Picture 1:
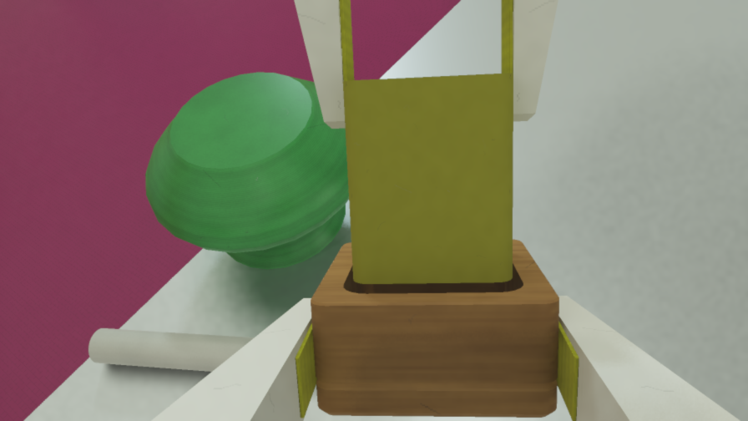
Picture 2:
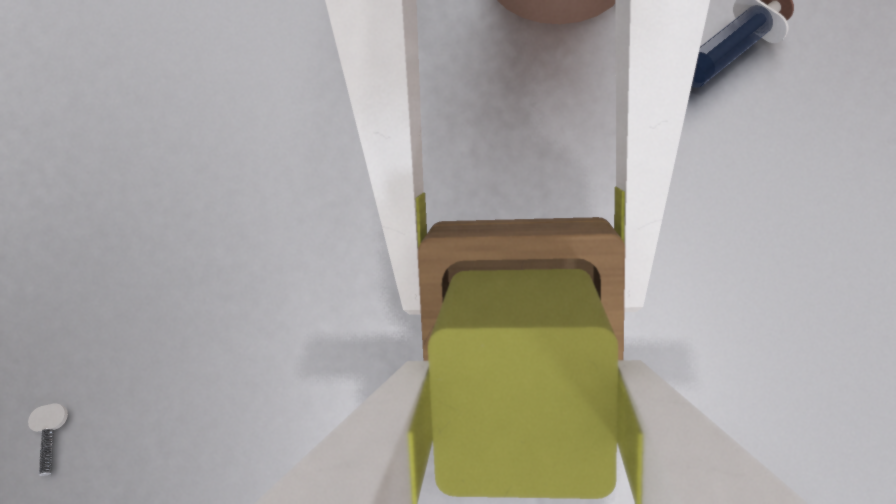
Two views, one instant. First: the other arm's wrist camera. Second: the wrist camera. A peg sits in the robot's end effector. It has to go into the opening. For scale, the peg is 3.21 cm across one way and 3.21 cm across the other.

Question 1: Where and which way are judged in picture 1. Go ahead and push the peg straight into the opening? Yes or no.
Yes. It's lined up and straight, so guide it straight in.
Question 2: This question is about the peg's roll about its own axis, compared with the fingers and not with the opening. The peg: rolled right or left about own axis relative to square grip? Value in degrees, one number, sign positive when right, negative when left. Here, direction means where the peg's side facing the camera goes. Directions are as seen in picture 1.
0.0
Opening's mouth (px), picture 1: (431, 265)
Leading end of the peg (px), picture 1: (431, 260)
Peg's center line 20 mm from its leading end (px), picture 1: (429, 171)
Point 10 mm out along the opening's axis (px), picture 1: (430, 222)
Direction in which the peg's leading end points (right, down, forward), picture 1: [0.04, 0.98, 0.20]
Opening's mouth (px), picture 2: (521, 335)
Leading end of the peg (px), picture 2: (521, 337)
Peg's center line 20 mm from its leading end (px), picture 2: (522, 371)
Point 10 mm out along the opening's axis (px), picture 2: (521, 350)
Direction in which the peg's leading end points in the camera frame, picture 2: [0.09, -0.23, 0.97]
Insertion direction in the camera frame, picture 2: [0.09, -0.23, 0.97]
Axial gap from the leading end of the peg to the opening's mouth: 1.3 mm
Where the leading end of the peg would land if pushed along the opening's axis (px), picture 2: (521, 335)
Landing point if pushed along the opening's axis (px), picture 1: (431, 265)
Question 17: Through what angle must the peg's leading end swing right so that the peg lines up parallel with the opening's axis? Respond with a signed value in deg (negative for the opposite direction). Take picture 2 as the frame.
0.0
